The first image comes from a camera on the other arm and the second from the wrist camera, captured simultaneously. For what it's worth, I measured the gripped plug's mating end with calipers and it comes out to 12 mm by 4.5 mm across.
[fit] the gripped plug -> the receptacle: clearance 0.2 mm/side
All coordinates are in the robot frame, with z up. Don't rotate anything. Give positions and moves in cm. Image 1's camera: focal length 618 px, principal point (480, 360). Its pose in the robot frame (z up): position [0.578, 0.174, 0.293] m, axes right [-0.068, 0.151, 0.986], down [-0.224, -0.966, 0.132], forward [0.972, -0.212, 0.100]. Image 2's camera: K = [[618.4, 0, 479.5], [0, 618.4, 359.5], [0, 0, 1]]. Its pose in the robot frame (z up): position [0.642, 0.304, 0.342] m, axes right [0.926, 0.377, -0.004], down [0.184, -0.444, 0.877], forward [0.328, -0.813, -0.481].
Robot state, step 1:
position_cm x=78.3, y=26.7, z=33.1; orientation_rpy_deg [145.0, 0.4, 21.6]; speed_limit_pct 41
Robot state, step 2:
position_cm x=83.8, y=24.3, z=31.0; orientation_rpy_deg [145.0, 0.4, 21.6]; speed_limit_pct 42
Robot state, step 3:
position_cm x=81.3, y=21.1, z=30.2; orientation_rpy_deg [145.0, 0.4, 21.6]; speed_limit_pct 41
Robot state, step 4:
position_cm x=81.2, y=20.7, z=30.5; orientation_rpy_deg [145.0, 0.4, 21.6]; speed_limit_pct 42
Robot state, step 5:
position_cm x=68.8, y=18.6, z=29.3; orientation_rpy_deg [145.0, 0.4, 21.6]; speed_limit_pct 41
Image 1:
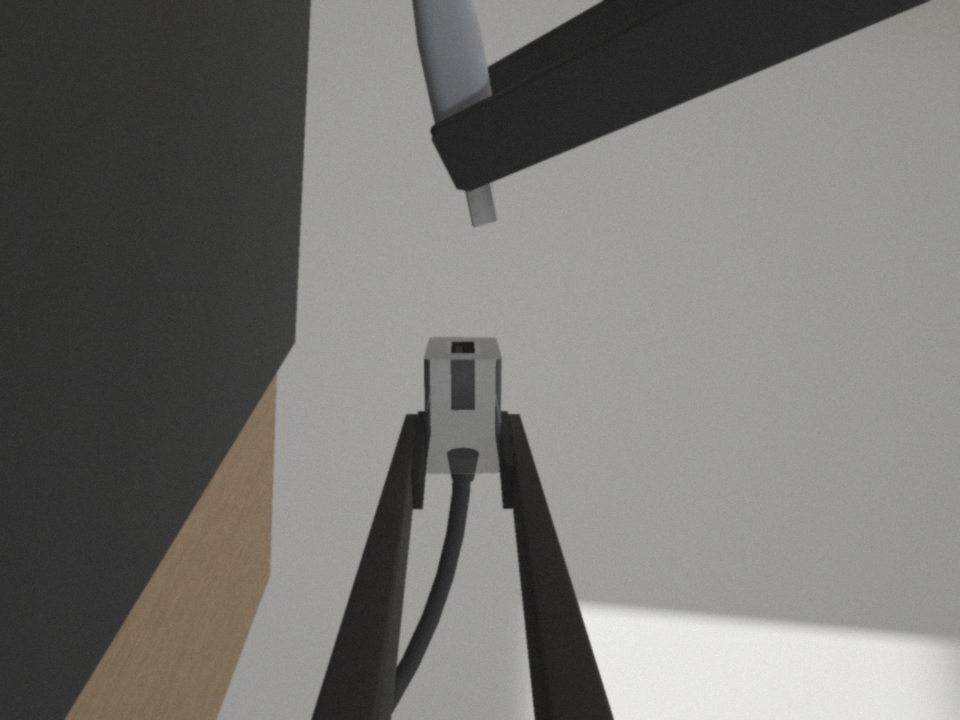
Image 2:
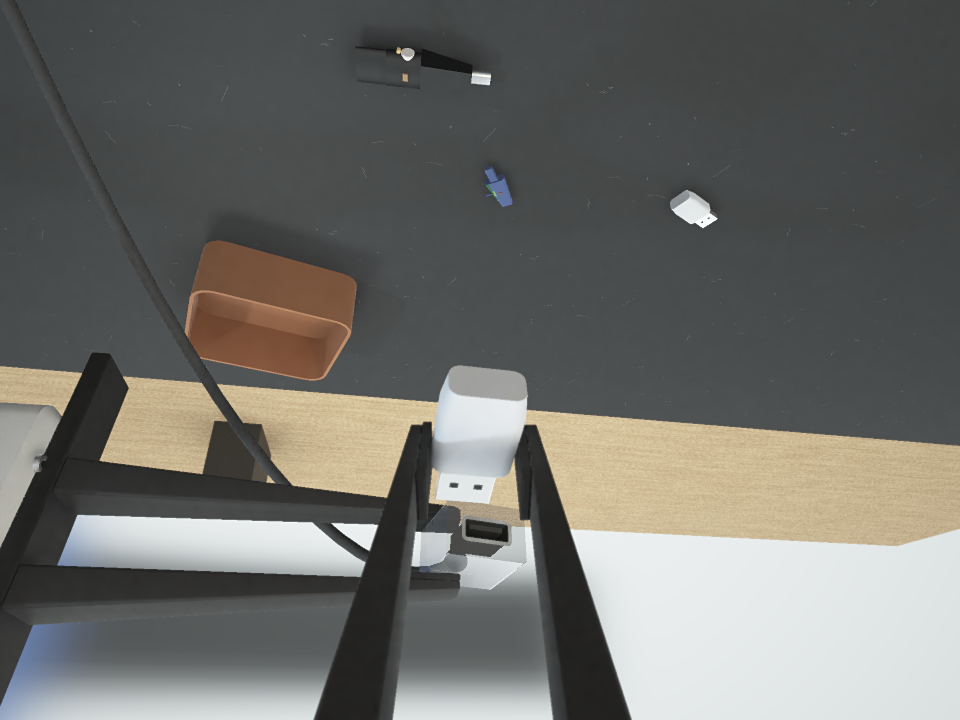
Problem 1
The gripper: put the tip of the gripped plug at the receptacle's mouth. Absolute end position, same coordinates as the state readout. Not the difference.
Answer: x=70.5, y=15.9, z=29.4
